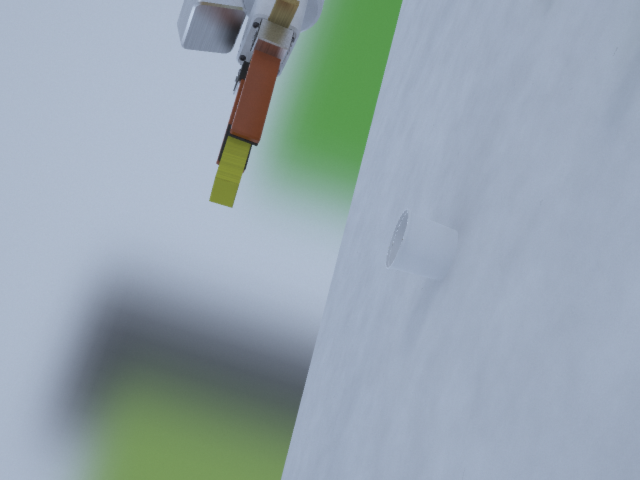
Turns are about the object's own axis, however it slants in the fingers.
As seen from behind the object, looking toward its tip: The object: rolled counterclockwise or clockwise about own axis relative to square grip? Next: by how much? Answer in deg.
clockwise, 6°
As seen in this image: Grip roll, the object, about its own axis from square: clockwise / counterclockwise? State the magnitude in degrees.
counterclockwise, 6°
